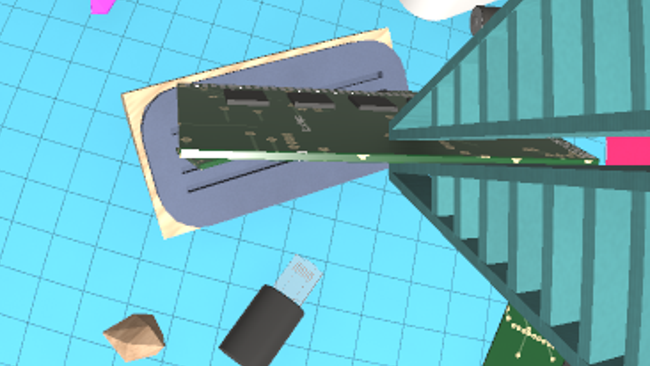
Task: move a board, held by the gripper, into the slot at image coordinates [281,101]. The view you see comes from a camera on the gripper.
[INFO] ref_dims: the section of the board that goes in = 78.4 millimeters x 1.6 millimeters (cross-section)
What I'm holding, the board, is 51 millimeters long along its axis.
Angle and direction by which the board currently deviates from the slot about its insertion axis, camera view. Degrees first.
16° clockwise

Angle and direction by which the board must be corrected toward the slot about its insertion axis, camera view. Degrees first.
16° counterclockwise

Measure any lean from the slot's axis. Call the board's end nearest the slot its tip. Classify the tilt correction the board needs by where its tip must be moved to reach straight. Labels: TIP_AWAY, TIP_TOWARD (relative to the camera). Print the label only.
TIP_TOWARD

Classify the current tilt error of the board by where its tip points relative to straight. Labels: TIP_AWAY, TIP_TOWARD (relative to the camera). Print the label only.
TIP_AWAY

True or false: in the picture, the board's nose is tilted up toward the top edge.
True

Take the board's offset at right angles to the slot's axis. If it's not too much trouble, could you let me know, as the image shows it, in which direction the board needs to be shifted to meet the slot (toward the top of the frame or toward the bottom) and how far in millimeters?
Toward the bottom of the frame, 3.5 mm

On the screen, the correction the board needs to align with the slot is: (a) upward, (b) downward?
(b) downward

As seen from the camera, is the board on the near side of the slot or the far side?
near
